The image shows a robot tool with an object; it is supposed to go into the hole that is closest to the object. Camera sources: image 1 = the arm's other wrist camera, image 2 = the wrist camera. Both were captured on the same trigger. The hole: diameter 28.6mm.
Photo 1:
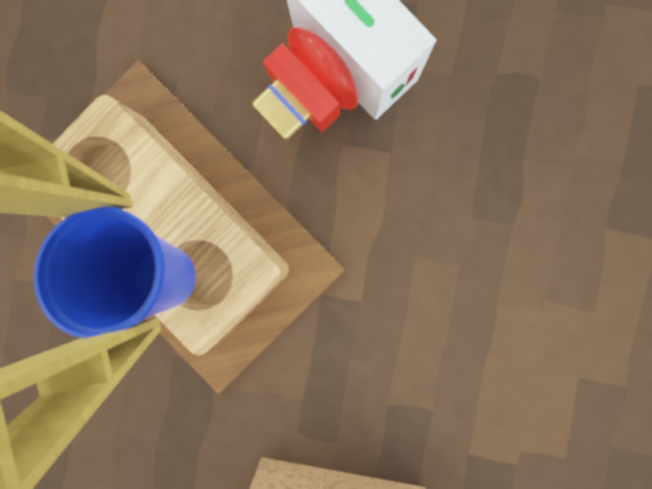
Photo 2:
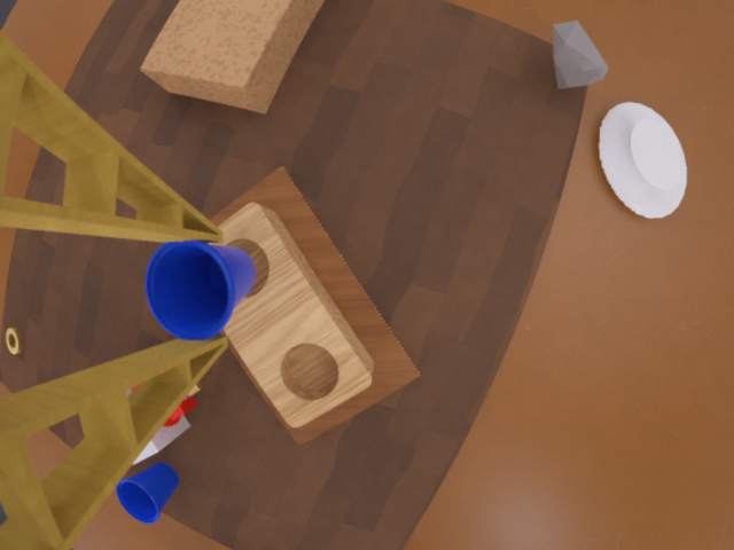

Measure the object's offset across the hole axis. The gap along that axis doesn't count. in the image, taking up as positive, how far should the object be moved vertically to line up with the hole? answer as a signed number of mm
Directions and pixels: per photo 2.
+1.8 mm
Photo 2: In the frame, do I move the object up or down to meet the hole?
up
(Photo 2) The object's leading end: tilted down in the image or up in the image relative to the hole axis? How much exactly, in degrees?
Up, 8°
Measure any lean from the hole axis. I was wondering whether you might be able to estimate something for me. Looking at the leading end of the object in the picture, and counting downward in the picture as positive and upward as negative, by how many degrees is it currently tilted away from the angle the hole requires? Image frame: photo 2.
-8°
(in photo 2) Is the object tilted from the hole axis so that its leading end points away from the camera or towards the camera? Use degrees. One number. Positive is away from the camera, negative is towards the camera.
+1
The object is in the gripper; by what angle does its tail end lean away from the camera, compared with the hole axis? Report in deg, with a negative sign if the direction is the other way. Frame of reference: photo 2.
-1
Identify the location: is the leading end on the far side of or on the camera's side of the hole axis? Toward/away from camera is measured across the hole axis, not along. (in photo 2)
Camera's side
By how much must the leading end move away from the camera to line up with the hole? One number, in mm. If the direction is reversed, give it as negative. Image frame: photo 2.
+4.0
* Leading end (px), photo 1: [165, 277]
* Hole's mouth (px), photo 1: [197, 275]
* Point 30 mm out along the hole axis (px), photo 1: [166, 282]
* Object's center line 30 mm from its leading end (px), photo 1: [116, 273]
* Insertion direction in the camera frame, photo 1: [0.04, -0.01, 1.00]
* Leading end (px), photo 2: [231, 272]
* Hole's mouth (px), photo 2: [241, 268]
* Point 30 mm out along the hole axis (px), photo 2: [213, 269]
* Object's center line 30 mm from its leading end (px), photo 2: [198, 286]
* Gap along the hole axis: 21.1 mm
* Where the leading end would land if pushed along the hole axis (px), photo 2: [249, 272]
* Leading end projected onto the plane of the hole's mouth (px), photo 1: [187, 273]
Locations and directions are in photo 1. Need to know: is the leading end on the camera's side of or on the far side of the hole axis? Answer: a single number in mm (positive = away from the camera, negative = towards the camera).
+4.0
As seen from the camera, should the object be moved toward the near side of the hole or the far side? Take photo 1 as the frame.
near
